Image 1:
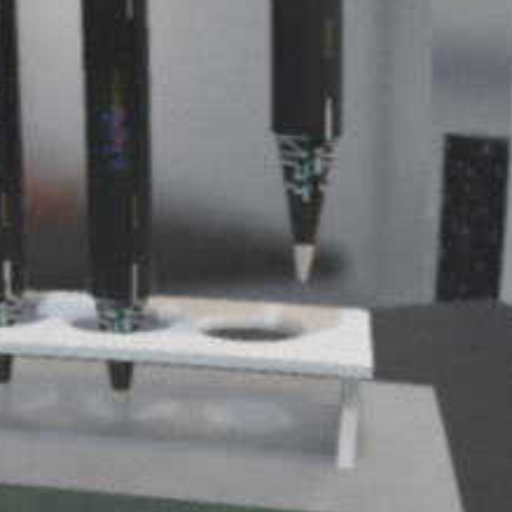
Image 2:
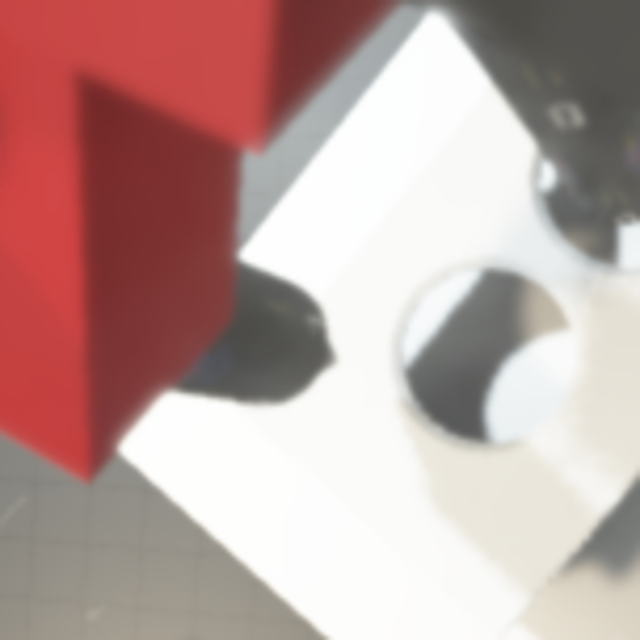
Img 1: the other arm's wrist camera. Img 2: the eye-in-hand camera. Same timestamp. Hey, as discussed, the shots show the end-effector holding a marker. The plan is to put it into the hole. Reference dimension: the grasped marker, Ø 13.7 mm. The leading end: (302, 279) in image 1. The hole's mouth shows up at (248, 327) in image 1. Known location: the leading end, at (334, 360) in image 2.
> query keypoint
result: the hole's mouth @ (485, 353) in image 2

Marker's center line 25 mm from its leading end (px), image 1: (306, 151)
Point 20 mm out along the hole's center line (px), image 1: (251, 233)
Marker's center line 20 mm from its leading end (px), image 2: (287, 347)
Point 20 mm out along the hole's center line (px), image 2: (456, 340)
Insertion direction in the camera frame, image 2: [0.36, 0.05, 0.93]
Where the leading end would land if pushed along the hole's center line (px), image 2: (361, 368)
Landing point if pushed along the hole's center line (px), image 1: (299, 344)
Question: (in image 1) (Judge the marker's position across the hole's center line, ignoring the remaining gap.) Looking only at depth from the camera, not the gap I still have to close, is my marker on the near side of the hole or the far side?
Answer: It's on the near side.
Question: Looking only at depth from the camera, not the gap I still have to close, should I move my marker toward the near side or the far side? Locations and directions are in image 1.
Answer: Toward the far side.
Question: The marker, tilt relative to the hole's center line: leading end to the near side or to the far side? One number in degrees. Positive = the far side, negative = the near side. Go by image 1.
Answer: 0
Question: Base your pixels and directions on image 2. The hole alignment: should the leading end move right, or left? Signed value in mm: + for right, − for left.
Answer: 15.6
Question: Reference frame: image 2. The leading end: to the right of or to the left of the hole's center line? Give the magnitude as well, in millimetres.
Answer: 15.6 mm left
